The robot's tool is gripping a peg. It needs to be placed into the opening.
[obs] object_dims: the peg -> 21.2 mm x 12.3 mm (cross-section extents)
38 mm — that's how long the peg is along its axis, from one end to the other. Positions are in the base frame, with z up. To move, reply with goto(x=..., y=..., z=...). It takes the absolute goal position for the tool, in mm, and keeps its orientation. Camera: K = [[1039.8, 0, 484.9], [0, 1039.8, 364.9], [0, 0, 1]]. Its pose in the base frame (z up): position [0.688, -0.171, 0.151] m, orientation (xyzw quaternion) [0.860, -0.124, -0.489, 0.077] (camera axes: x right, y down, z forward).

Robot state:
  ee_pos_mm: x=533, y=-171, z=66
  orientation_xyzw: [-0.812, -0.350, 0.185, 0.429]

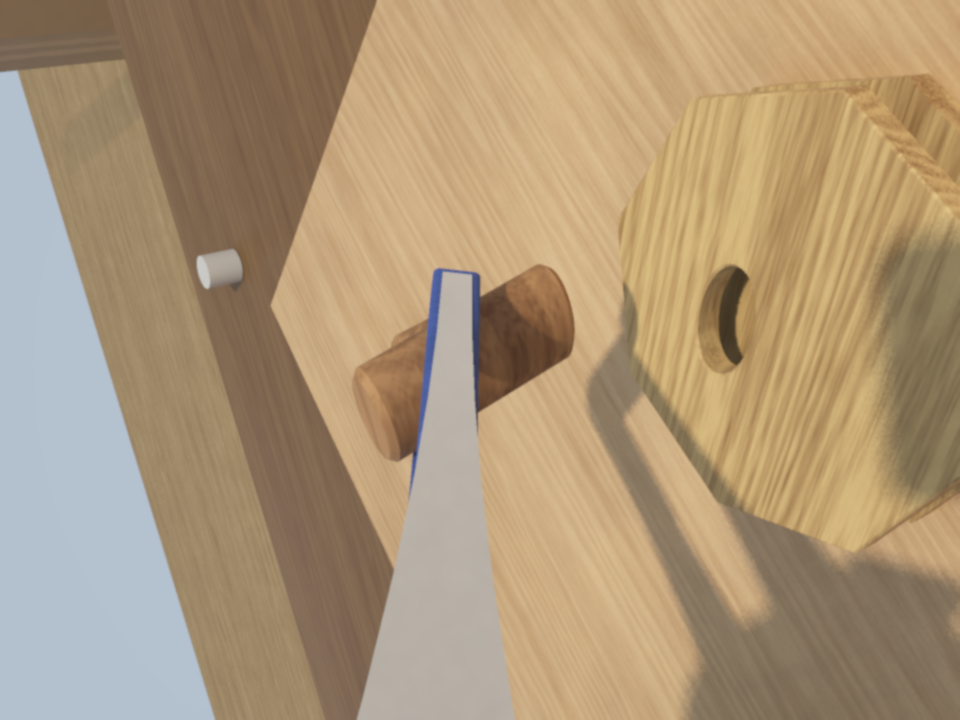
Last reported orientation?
[-0.812, -0.350, 0.185, 0.429]
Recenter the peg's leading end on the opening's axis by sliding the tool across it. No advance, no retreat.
goto(x=546, y=-181, z=66)
